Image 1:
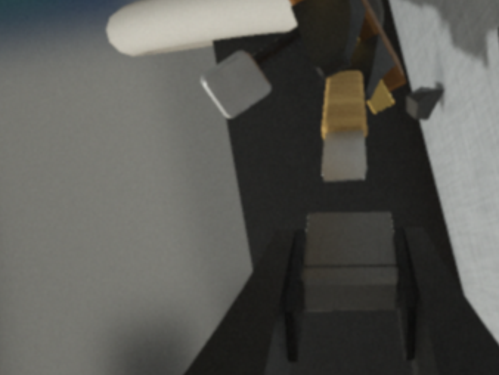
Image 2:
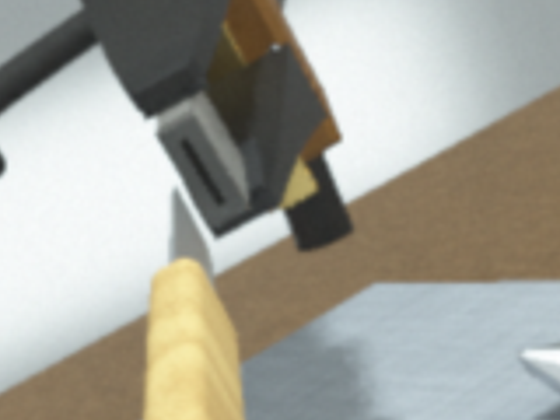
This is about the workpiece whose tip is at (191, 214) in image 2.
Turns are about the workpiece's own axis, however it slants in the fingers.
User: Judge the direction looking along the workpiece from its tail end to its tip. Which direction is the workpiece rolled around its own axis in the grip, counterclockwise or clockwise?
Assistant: Counterclockwise

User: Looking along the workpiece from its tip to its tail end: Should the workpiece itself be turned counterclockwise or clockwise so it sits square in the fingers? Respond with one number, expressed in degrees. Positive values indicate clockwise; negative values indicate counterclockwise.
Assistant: -25

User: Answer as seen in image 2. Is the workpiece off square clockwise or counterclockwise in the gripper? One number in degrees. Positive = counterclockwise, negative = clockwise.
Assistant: 25

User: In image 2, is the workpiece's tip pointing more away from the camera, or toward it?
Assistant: Away

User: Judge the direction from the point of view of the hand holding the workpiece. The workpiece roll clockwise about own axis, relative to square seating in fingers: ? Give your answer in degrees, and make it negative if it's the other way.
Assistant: -25
